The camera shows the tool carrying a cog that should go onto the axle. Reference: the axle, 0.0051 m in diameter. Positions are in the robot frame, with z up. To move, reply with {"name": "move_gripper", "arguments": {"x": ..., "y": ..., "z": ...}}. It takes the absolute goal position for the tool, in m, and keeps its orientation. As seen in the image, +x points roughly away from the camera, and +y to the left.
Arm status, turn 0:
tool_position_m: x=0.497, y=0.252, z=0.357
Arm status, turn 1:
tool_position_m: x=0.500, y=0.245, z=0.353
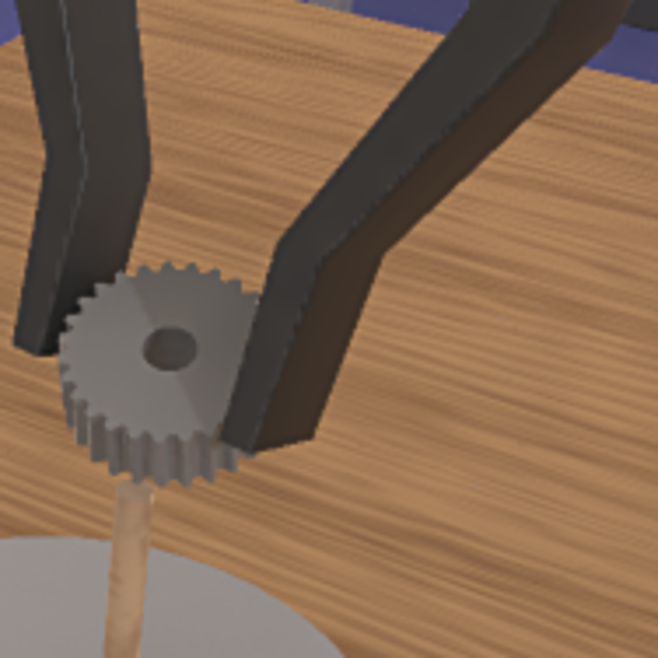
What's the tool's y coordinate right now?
0.245 m

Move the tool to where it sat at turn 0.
{"name": "move_gripper", "arguments": {"x": 0.497, "y": 0.252, "z": 0.357}}

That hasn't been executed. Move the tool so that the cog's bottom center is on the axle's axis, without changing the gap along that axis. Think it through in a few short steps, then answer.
Now at x=0.500, y=0.245, z=0.353
Move by x=0.003, y=0.003, z=0.000
x: 0.500 + 0.003 = 0.503
y: 0.245 + 0.003 = 0.248
z: 0.353 + 0.000 = 0.353
Answer: {"name": "move_gripper", "arguments": {"x": 0.503, "y": 0.248, "z": 0.353}}
